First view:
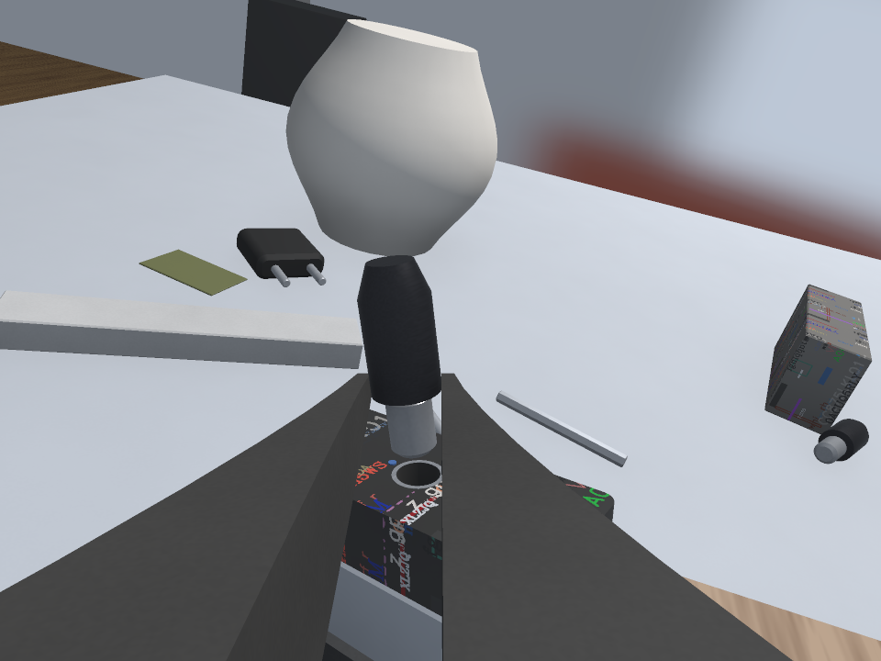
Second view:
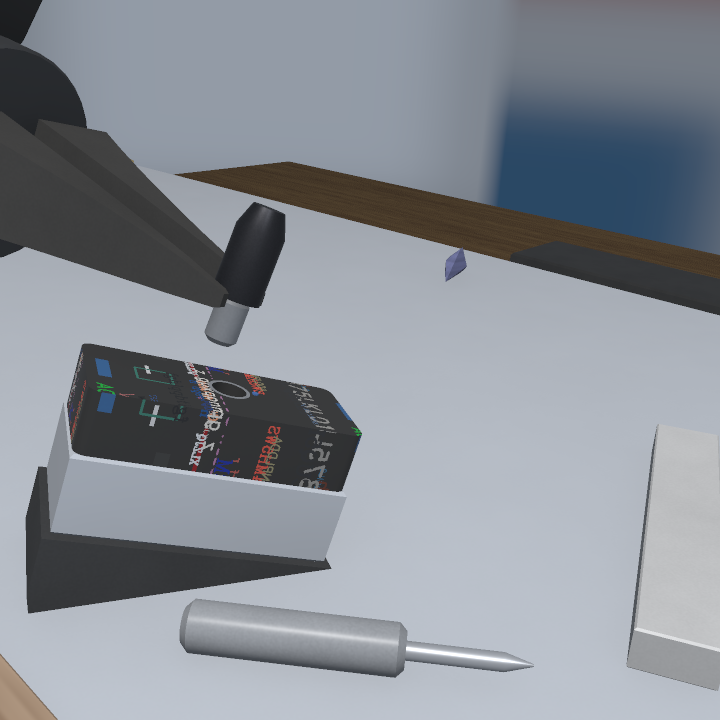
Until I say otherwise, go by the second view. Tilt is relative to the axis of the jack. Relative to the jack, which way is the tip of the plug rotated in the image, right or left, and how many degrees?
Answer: Left, 4 degrees
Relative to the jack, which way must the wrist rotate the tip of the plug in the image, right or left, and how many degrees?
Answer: Right, 4 degrees
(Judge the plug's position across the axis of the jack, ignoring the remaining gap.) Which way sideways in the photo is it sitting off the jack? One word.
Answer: left
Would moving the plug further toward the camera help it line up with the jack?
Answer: Yes
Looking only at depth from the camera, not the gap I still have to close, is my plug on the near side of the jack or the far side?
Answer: It's on the far side.
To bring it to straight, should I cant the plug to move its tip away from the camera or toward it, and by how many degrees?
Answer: Tip away from the camera, 4°
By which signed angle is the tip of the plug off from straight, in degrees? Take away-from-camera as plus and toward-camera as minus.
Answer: -4°
